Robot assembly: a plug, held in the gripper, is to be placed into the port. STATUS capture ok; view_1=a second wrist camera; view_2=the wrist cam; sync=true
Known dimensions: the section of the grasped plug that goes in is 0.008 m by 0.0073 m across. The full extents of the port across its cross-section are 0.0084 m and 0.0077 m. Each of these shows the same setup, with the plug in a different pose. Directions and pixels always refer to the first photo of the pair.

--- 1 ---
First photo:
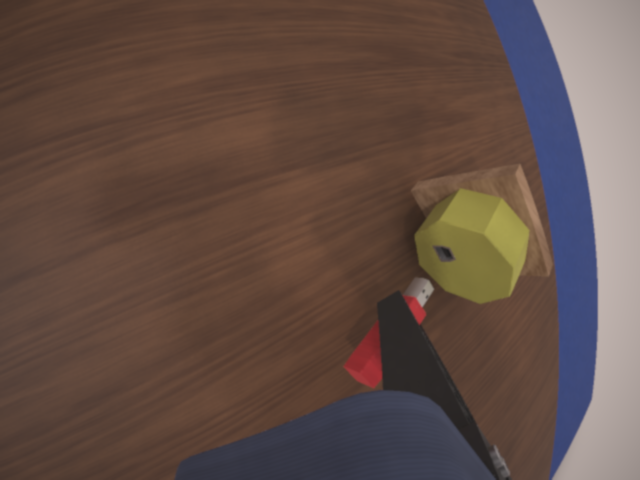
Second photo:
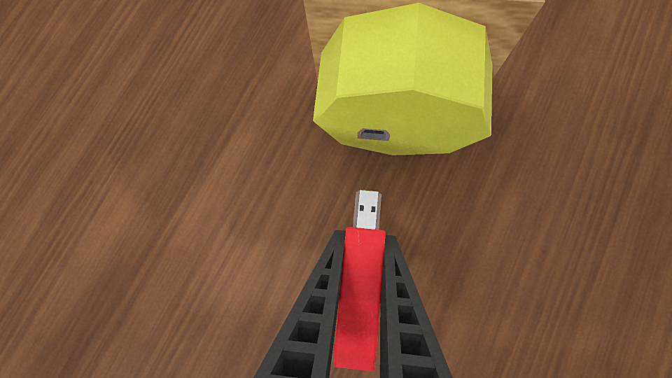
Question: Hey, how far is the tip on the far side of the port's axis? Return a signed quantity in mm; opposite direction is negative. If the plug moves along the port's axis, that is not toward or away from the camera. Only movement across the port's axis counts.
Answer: 0.0
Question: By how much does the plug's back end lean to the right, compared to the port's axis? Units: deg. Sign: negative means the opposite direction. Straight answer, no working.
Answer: 0

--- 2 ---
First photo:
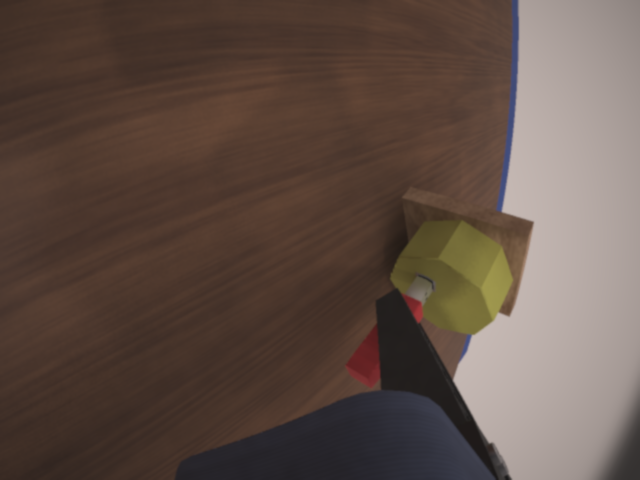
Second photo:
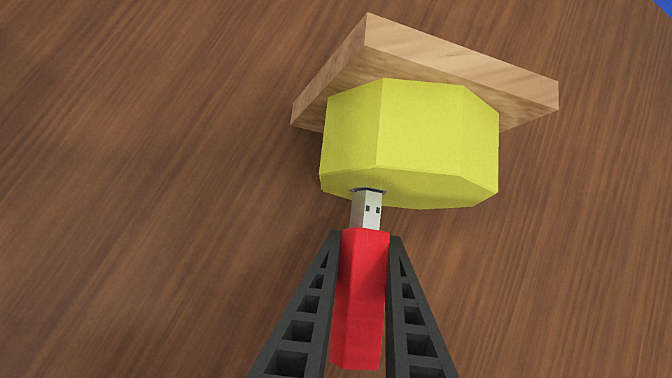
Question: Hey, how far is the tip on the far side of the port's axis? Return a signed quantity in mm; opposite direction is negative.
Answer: 0.0
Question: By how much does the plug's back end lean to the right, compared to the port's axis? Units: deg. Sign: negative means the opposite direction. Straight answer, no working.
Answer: 0

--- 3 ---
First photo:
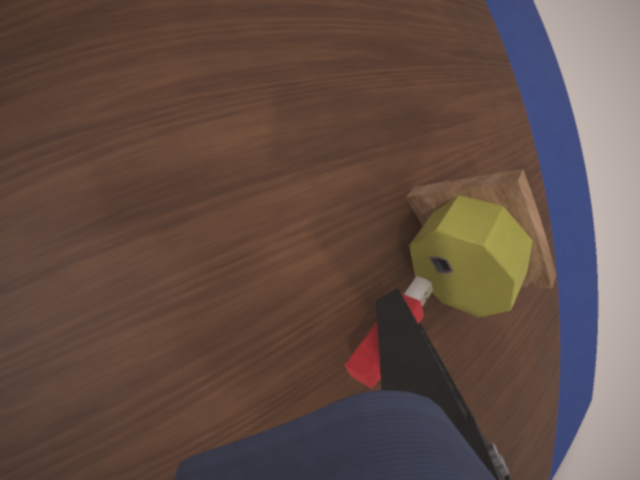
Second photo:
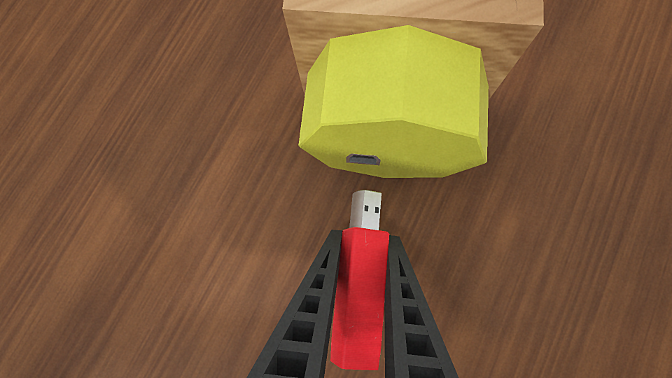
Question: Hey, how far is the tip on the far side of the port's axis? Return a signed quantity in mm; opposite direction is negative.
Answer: 5.6
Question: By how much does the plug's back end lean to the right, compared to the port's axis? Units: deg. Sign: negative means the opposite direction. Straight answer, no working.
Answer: 0

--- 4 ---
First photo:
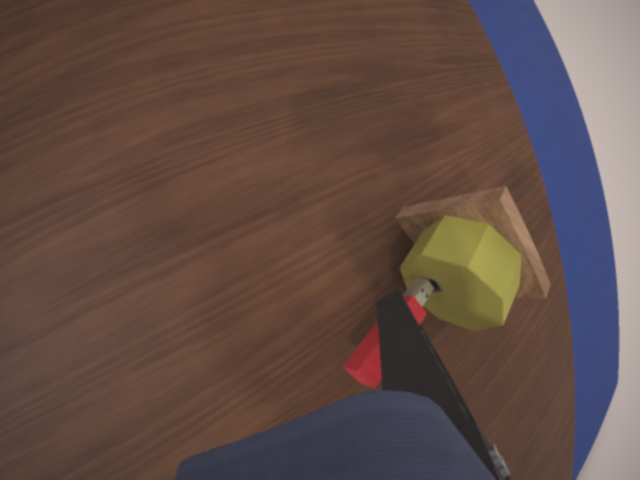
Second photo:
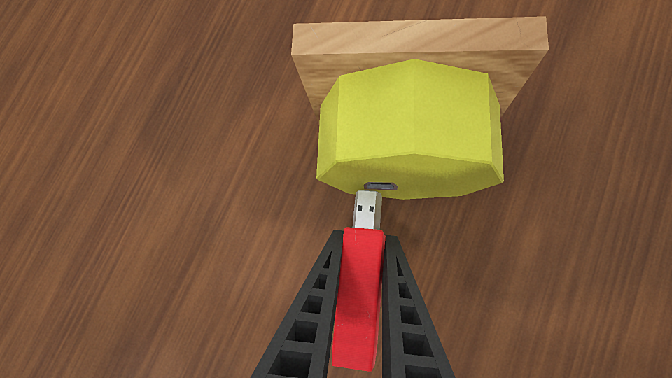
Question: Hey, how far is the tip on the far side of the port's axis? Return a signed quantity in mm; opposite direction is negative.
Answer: -2.2
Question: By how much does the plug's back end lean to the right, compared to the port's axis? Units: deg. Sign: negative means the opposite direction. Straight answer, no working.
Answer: -2
